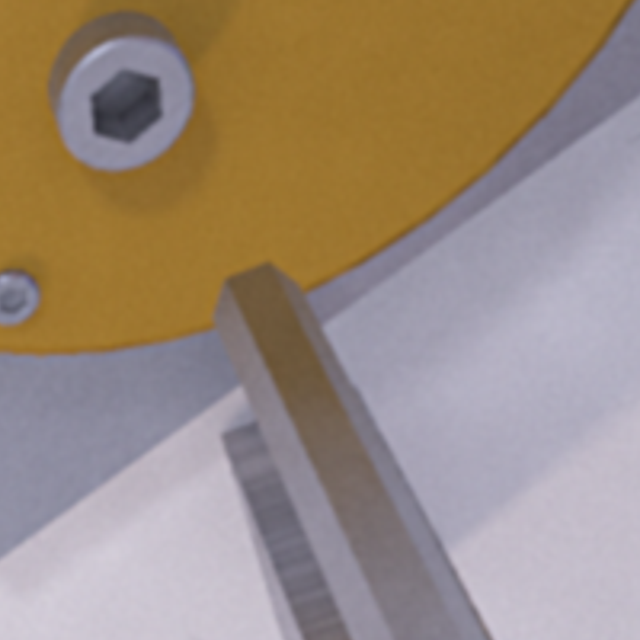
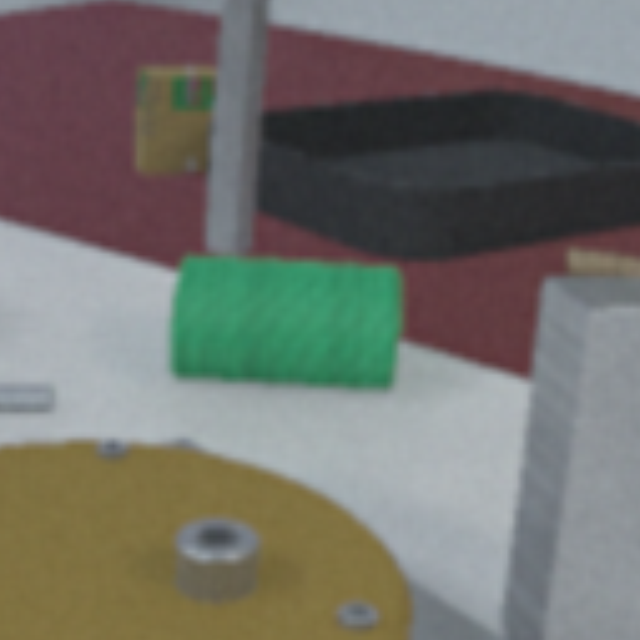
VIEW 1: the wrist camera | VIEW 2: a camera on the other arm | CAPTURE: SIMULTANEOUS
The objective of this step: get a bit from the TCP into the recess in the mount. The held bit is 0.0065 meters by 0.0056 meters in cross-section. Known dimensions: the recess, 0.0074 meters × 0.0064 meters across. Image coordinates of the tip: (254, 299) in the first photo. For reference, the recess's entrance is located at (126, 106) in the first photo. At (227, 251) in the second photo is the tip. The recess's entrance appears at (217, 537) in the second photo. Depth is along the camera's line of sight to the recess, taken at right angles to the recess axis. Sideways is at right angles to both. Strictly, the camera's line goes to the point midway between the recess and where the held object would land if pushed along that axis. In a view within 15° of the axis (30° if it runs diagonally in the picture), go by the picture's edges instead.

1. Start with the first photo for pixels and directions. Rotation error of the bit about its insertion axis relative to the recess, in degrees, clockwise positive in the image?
+20

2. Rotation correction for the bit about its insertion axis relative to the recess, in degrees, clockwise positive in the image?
-20

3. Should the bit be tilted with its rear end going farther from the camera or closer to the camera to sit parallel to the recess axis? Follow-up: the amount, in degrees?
1° closer

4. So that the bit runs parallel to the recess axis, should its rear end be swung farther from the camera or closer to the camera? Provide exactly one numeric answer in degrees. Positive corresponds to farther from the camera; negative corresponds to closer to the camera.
-1

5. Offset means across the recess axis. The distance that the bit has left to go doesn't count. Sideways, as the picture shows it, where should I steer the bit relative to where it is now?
Further left

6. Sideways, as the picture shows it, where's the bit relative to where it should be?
Too far right

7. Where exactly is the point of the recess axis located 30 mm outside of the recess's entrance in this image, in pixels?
(183, 234)

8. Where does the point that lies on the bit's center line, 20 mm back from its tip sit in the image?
(317, 430)

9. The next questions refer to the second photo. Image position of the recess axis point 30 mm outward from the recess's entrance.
(223, 348)

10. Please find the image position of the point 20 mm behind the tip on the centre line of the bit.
(237, 111)

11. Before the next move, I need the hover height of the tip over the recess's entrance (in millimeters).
43.5

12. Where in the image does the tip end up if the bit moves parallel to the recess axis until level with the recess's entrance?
(217, 528)

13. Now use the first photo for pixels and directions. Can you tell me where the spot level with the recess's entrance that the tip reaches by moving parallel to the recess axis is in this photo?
(157, 101)

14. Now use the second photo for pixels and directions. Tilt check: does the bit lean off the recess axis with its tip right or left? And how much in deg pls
1° left
